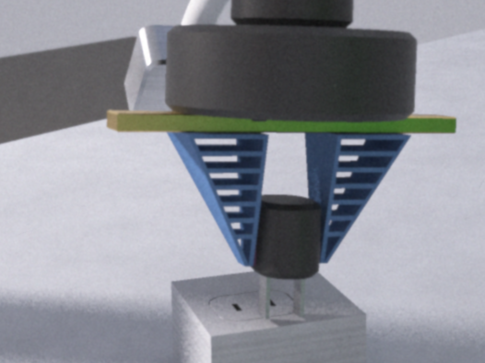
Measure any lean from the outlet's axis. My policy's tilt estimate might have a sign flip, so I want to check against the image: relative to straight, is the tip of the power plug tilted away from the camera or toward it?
The tip is tilted toward the camera.
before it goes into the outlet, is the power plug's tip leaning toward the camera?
yes
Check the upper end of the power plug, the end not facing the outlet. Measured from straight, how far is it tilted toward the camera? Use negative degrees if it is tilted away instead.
-8°
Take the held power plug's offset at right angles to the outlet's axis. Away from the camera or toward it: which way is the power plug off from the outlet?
toward
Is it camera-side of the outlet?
Yes.
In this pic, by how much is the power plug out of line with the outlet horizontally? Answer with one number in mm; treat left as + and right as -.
-9.4 mm
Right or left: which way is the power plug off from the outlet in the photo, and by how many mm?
Right, 9.4 mm
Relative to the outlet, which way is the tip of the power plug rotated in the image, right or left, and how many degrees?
Left, 3 degrees
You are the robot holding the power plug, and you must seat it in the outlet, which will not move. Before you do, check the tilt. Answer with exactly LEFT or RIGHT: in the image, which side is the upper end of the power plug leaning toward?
RIGHT
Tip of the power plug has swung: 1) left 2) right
1
